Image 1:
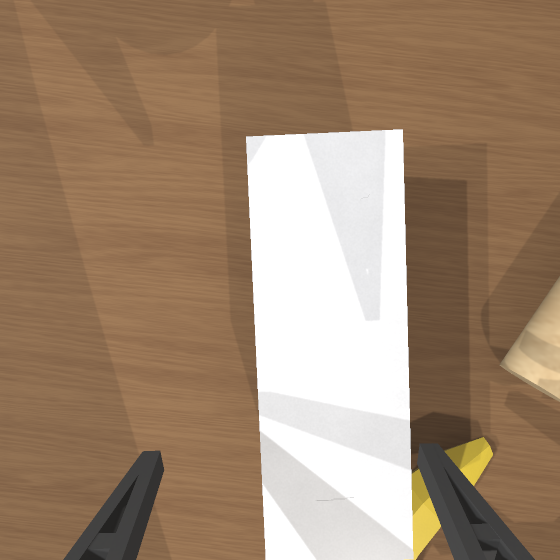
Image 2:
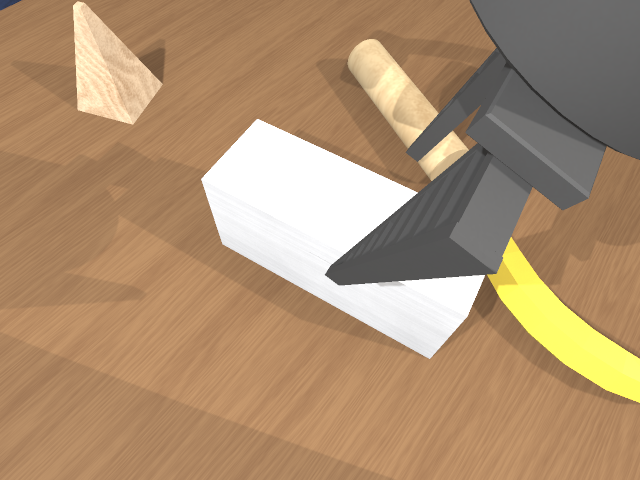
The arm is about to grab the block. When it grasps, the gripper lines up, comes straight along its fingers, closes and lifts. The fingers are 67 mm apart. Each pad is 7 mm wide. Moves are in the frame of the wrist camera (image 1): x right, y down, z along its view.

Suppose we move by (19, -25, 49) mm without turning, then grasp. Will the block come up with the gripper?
Yes

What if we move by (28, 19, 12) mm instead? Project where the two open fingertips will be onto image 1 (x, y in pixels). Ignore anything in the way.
(268, 507) and (498, 501)

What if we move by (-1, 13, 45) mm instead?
(196, 440) and (374, 435)

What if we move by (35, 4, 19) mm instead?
(294, 446) and (510, 440)
